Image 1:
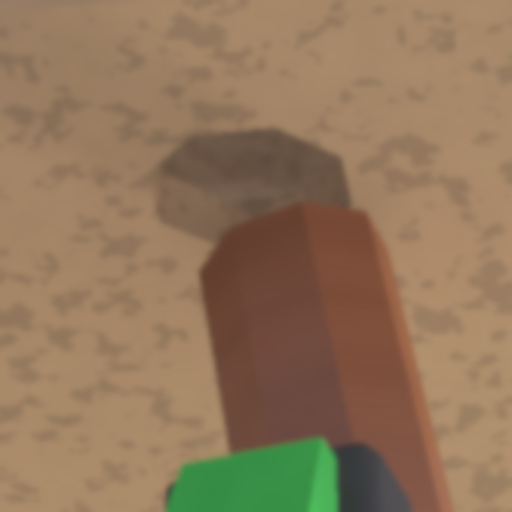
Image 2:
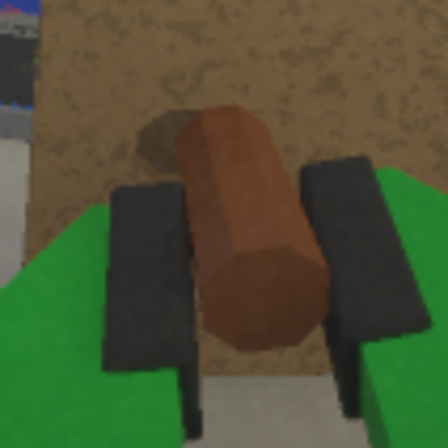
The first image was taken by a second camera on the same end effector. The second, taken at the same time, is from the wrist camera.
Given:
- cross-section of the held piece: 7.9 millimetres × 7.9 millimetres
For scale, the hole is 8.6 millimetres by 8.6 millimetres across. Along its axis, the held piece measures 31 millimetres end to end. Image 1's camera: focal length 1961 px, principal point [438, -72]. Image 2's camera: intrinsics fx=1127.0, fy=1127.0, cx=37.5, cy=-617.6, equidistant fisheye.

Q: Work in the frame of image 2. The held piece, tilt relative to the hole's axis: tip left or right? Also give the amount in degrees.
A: 2° left
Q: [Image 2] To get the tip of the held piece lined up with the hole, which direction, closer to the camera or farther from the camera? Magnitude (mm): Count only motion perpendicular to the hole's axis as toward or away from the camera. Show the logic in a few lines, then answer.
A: Image 2: tip at [222, 146], hole at [184, 150]
Image 1: tip at [294, 260], hole at [249, 190]
Let g be the gap along the axis, d the offset away from image 2's camera, and s the offset to the right in image 2
s ≈ 3.3 mm
In image 2 it looks 0.0 mm out along the axis: 0.51 g + 0.86 d - 0.03 s = 0.0
In image 1 it looks 3.1 mm out along the axis: 0.81 g + 0.2 d + 0.55 s = 3.1
Solving: g = 1.8 mm, d = -1.0 mm
Answer: 1.0 mm farther
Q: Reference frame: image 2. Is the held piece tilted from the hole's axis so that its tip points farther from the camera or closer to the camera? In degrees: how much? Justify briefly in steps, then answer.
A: Tip at [222, 146]
30 mm back along its center line: [264, 295]
If it were straight, that would be at [250, 357]
The difference has a component of 55.1 px closer to the camera
At about 10.86 px/mm, that's 55.1 / 10.86 = 5.1 mm
Its tail end leans asin(5.1 / 30) = 10° that way, so its tip points farther from the camera
Answer: 10° farther
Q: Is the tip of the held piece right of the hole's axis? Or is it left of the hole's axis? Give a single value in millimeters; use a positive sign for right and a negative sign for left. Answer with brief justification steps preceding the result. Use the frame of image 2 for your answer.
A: Tip at [222, 146], hole at [184, 150]
Gap along the axis ≈ 1.8 mm
Pushed straight in, it lands at [221, 137]
Its miss has a component of 37.7 px right
Scale that way ≈ 11.36 px/mm
Offset = 37.7 / 11.36 = 3.3 mm
Answer: +3.3
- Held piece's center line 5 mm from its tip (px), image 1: [314, 355]
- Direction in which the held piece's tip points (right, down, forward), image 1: [-0.22, -0.71, 0.67]
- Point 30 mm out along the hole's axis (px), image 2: [198, 356]
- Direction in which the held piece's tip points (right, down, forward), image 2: [0.06, 0.32, 0.95]
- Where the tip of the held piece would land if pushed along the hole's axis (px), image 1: [294, 227]
